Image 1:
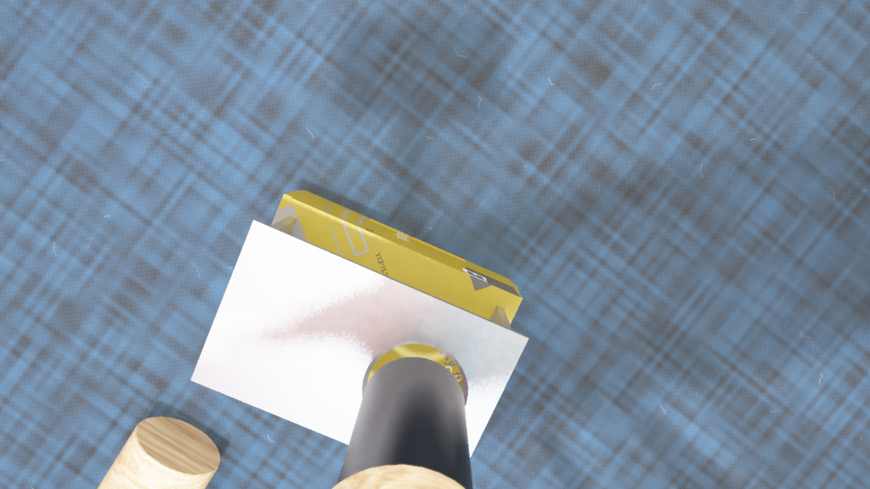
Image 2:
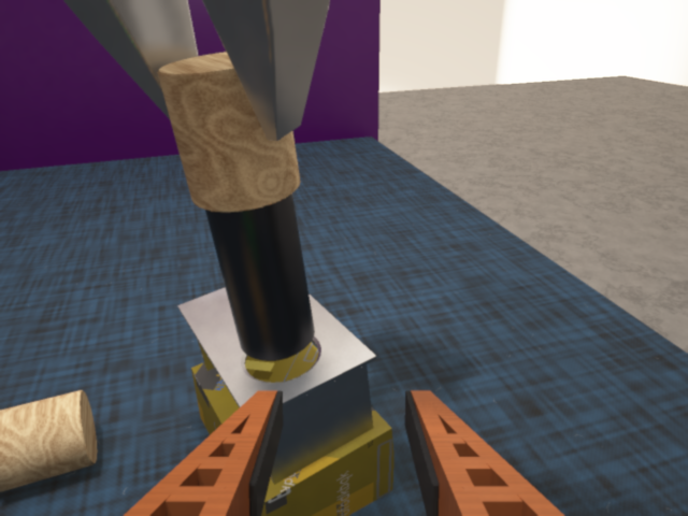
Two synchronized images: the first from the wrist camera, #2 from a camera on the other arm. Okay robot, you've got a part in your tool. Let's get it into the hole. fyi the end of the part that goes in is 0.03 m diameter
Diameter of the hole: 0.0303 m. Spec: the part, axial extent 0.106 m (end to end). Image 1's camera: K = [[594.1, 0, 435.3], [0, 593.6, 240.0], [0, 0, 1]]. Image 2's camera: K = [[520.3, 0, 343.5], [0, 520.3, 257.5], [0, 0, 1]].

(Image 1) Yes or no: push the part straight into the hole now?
Yes. It's lined up and straight, so guide it straight in.
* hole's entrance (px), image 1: [414, 391]
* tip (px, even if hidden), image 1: [413, 402]
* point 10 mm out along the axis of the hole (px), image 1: [413, 405]
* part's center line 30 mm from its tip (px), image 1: [408, 455]
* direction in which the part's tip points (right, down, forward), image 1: [0.01, -0.17, 0.99]
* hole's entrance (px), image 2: [281, 354]
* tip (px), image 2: [278, 339]
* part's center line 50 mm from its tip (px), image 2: [254, 228]
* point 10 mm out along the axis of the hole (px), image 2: [277, 335]
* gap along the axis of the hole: 7.8 mm
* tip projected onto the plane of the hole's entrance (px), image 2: [281, 354]
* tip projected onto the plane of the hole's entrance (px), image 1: [414, 391]
